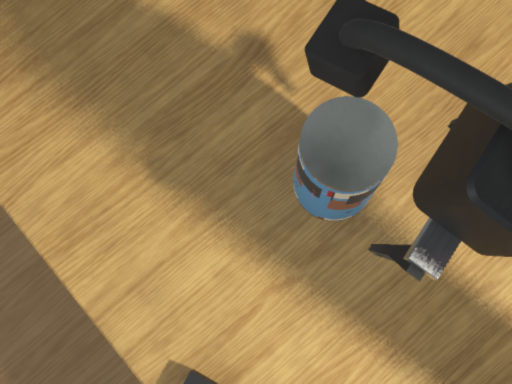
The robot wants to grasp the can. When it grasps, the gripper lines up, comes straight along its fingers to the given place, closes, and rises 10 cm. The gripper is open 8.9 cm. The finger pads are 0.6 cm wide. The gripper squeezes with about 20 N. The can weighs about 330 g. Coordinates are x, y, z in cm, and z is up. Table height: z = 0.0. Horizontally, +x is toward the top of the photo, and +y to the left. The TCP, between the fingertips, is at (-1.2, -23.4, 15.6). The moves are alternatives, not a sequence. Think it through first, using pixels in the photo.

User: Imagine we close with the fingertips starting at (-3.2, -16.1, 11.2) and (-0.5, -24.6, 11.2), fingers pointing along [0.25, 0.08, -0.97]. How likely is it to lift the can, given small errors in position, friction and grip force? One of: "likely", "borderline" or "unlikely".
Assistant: Open fingertips: (292, 229) and (417, 189)
Their height above the table: 11.2 cm
Way in: clear.
Between the pads: nothing. They close 0.8 cm to the side of it.
Answer: unlikely

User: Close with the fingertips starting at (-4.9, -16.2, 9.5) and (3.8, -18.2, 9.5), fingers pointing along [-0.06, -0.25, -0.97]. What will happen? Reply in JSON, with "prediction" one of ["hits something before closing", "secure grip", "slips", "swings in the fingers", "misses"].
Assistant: Open fingertips: (293, 258) and (319, 137)
Their height above the table: 9.5 cm
Way in: a finger hits the can at (308, 122).
Answer: {"prediction": "hits something before closing"}

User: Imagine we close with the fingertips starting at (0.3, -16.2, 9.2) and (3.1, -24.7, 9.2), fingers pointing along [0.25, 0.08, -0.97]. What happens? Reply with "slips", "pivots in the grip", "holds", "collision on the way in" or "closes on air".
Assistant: Open fingertips: (292, 185) and (410, 147)
Their height above the table: 9.2 cm
Way in: clear.
The fingers overlap it by 3.2 cm from their tips.
Width at the pads: 6.3 cm
Once gripped, the pads press on it about 10° from head-on.
Weight: about 330 g
Center of mass: (339, 164)
The pads can hold that.
Answer: holds

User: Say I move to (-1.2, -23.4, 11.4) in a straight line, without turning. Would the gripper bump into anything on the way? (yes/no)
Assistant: Path of the gripper's tip: (413, 186) to (400, 200)
Height above the table: 15.6 cm to 11.4 cm
Nothing is in the way.
Answer: no

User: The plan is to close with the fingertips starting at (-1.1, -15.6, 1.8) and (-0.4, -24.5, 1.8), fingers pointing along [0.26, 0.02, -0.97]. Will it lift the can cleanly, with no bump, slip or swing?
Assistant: Open fingertips: (281, 222) and (392, 213)
Their height above the table: 1.8 cm
Way in: the body of the gripper hits the can at (345, 96).
Answer: No

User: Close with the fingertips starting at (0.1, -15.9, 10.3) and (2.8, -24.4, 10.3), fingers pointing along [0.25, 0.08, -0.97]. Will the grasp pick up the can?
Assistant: Open fingertips: (288, 185) and (409, 146)
Their height above the table: 10.3 cm
Way in: clear.
The fingers overlap it by 2.1 cm from their tips.
Width at the pads: 6.2 cm
Once gripped, the pads press on it about 20° from head-on.
Weight: about 330 g
Center of mass: (339, 164)
The pads can hold that.
Answer: Yes

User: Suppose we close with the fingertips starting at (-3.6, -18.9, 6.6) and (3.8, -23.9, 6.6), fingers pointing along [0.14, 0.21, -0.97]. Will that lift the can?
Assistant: Open fingertips: (328, 244) and (392, 147)
Their height above the table: 6.6 cm
Way in: clear.
The fingers overlap it by 3.8 cm from their tips.
They only catch its edge, so the first finger pushes it aside.
Answer: No.

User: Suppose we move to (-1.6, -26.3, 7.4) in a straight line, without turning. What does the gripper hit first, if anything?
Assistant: Path of the gripper's tip: (413, 186) to (430, 215)
Height above the table: 15.6 cm to 7.4 cm
Nothing is in the way.
Answer: Nothing
